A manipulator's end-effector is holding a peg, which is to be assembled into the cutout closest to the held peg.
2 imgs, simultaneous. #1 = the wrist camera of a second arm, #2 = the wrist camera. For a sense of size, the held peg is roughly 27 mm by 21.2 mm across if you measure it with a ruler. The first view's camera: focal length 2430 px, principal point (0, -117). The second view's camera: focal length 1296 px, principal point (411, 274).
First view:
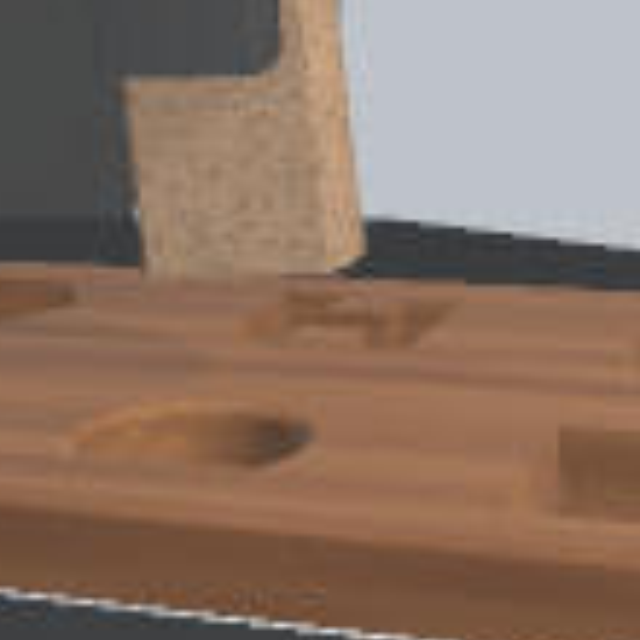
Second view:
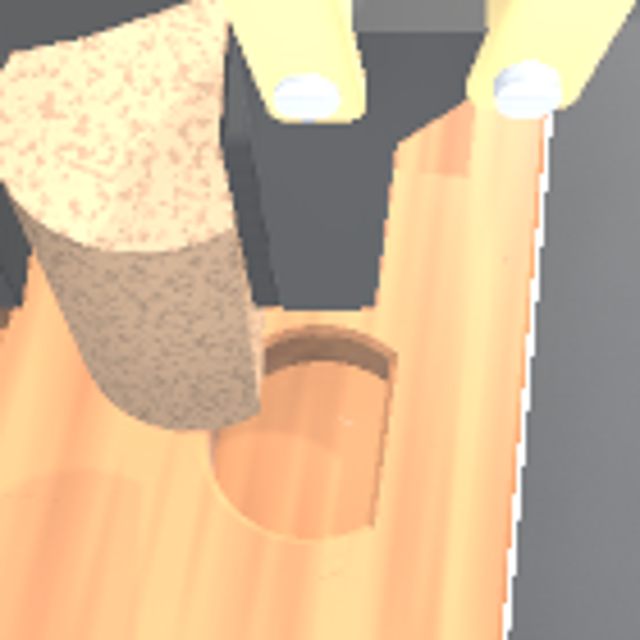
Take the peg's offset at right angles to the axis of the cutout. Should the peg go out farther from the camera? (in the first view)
No

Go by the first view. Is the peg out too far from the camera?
Yes

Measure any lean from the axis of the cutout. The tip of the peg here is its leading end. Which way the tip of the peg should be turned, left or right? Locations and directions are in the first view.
It should be turned to the left.

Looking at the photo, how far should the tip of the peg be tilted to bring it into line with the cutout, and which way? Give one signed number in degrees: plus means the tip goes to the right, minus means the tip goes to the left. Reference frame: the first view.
-3°

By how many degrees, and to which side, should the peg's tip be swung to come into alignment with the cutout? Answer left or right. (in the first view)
3 degrees, left

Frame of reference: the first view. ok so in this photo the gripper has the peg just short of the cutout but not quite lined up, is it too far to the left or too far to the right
too far to the right

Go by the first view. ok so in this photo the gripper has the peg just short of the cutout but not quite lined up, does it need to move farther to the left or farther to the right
farther to the left
